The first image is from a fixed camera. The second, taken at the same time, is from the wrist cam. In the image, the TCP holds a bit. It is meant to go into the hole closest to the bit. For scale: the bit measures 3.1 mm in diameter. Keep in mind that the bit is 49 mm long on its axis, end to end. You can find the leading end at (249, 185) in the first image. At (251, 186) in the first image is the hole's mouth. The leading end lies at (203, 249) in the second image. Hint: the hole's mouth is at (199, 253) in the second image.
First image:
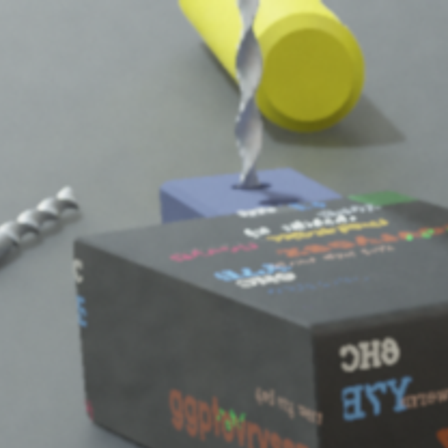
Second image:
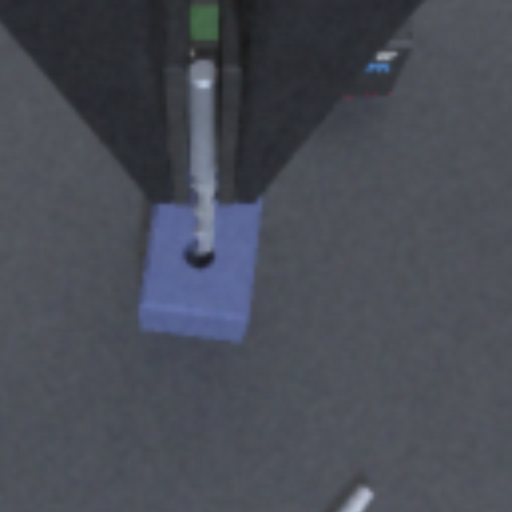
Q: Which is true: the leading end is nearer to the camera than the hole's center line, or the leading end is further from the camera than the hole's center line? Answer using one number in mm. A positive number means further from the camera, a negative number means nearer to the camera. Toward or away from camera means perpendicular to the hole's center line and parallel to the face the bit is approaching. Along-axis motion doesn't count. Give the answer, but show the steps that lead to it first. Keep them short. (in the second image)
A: The second image: leading end at (203, 249), hole at (199, 253)
The first image: leading end at (249, 185), hole at (251, 186)
Let g be the gap along the axis, d the offset away from the second image's camera, and s the offset to the right in the second image
s ≈ 0.5 mm
In the second image it looks 0.7 mm out along the axis: 0.31 g + 0.95 d - 0.01 s = 0.7
In the first image it looks 0.1 mm out along the axis: 0.98 g - 0.18 d - 0.05 s = 0.1
Solving: g = 0.2 mm, d = 0.7 mm
Answer: 0.7
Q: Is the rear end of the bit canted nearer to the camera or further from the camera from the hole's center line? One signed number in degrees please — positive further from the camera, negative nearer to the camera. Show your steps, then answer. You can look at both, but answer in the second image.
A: If it were straight, the bit would be seen about 18° from end-on
It's seen about 21° from end-on
Its rear end leans 21 - 18 = 3° further from the camera, so its leading end points nearer to the camera
Answer: 3
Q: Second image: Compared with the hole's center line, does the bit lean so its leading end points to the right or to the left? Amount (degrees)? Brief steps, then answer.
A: Leading end at (203, 249)
30 mm back along its center line: (203, 158)
If it were straight, that would be at (214, 168)
The difference has a component of 12.1 px to the left
At about 8.61 px/mm, that's 12.1 / 8.61 = 1.4 mm
Its rear end leans asin(1.4 / 30) = 3° that way, so its leading end points to the right
Answer: right, 3°
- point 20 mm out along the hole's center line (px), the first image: (240, 4)
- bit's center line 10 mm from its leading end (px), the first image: (248, 95)
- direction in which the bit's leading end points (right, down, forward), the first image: [-0.02, 0.93, 0.37]
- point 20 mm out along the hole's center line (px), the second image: (205, 204)
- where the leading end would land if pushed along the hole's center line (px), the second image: (203, 250)
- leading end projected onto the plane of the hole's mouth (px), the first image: (249, 187)
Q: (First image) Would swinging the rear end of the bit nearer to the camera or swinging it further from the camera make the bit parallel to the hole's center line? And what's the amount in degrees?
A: further, 1°
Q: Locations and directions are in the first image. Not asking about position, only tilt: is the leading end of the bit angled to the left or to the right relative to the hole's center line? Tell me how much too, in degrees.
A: left, 3°
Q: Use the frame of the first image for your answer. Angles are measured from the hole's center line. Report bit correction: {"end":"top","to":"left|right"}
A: {"end":"top","to":"left"}
